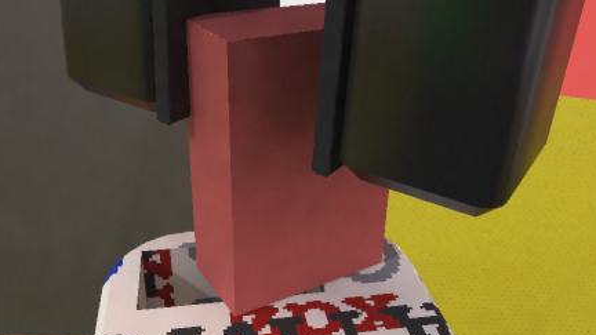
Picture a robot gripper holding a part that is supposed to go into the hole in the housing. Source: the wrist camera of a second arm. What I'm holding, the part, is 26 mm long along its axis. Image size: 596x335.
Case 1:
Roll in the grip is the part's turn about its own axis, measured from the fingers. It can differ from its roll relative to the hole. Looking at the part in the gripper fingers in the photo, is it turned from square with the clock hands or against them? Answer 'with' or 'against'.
with
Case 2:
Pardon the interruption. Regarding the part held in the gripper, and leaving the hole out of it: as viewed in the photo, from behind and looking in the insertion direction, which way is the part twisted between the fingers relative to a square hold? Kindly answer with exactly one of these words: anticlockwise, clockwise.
clockwise
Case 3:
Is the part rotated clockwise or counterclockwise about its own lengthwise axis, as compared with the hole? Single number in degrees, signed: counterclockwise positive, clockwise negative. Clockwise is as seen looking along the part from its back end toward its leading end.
21
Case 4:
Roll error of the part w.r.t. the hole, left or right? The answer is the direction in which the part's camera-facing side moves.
Right
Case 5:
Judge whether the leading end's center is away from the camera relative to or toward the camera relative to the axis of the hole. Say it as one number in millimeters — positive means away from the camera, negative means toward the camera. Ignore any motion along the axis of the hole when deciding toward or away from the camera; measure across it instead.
0.6
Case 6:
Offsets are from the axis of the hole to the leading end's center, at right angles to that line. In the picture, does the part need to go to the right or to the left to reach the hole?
It needs to go to the left.
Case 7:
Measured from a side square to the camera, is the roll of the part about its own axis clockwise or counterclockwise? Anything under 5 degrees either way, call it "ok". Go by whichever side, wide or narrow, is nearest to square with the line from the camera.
Counterclockwise
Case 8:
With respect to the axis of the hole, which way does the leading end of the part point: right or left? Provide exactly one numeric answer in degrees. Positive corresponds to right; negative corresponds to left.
0
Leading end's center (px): (290, 265)
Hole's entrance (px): (229, 270)
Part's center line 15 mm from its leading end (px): (293, 133)
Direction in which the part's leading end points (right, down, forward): [-0.03, 0.89, 0.45]
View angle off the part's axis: 54 degrees
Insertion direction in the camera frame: [-0.03, 0.89, 0.45]
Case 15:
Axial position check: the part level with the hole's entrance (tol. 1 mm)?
Yes
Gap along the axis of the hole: 0.1 mm
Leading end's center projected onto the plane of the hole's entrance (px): (290, 266)
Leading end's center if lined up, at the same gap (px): (229, 269)
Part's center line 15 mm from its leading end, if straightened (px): (293, 133)
